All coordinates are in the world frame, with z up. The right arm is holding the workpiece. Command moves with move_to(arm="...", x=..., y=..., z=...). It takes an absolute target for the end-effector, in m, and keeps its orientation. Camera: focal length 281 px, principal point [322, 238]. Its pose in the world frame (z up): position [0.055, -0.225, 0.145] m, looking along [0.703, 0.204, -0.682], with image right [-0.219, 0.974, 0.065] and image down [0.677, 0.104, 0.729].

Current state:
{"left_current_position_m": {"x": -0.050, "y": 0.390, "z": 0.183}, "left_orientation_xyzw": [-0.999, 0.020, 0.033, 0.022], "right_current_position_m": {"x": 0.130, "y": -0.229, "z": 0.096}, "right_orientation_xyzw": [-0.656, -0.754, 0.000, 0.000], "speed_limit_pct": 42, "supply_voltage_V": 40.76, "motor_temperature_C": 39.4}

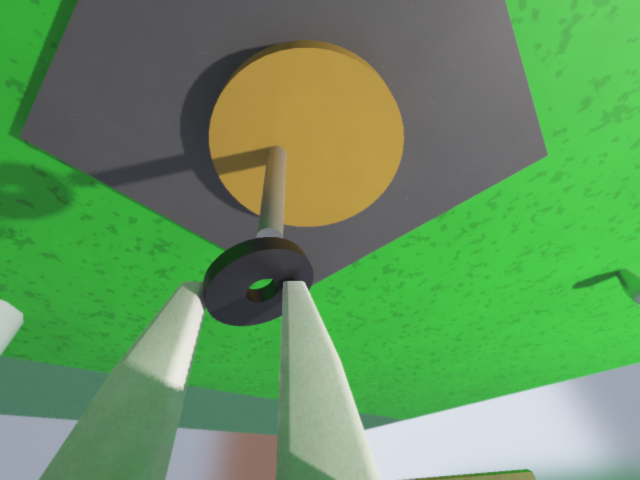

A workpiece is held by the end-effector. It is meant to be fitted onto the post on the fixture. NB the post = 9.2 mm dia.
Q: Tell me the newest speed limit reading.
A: 42%
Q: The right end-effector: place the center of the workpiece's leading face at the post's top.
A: move_to(arm="right", x=0.129, y=-0.227, z=0.079)
